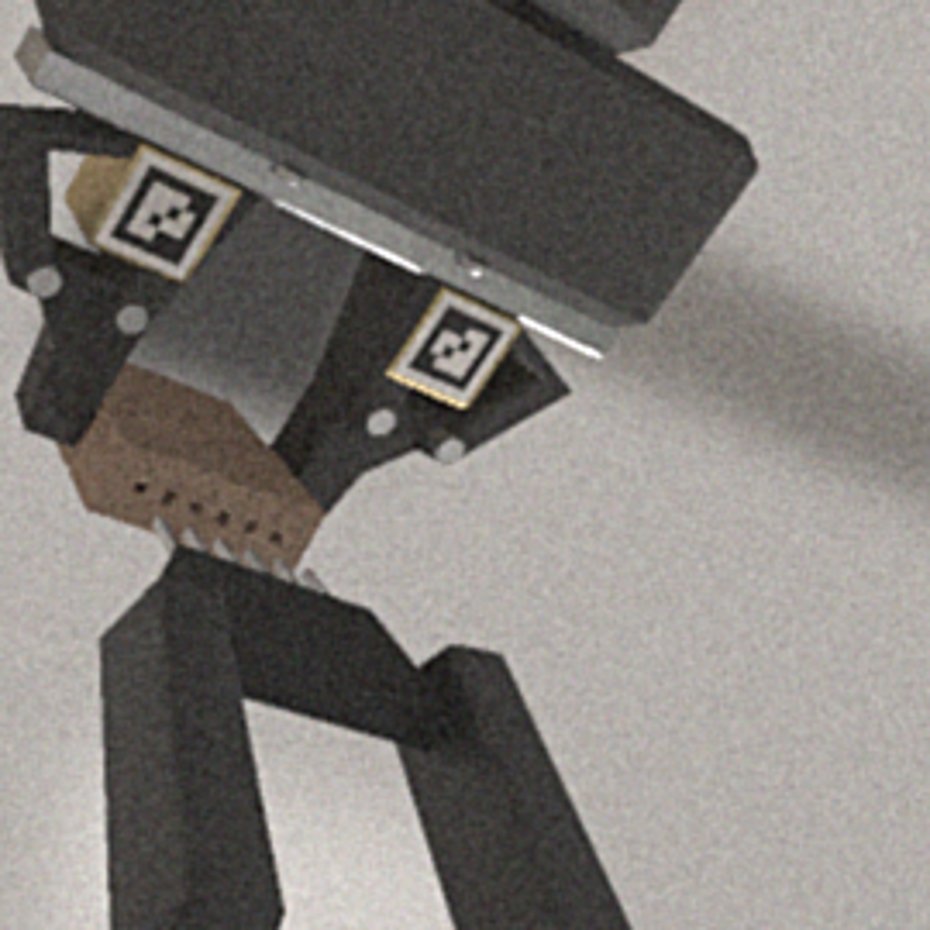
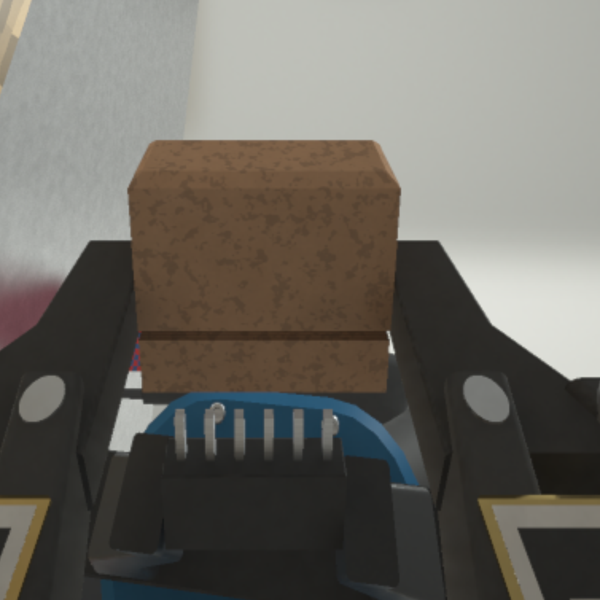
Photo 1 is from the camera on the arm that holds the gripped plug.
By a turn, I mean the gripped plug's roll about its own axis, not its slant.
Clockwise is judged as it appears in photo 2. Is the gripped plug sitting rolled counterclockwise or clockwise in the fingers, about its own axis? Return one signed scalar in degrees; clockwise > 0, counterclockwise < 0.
-6
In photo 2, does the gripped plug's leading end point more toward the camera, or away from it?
toward
